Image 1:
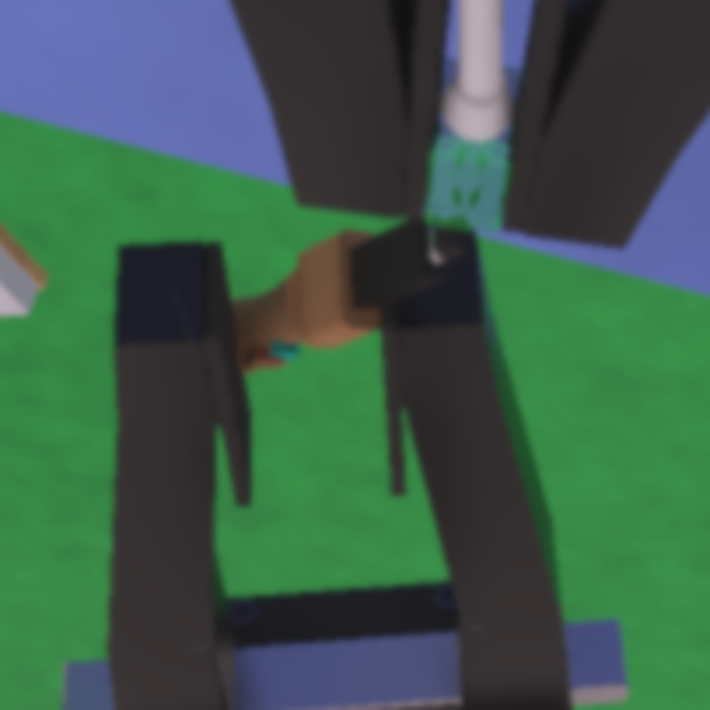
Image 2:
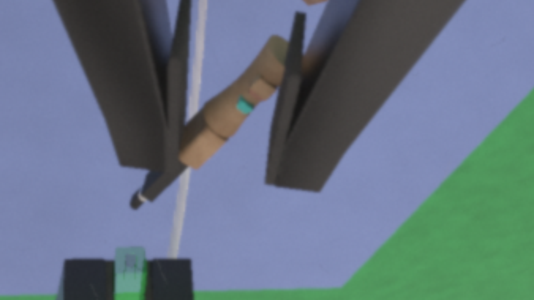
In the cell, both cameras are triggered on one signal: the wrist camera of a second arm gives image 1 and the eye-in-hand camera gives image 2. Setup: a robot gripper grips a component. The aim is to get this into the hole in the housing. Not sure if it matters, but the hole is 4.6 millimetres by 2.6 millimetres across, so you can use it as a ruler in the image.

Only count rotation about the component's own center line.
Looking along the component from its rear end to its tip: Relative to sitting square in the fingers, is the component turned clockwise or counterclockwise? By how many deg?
0°
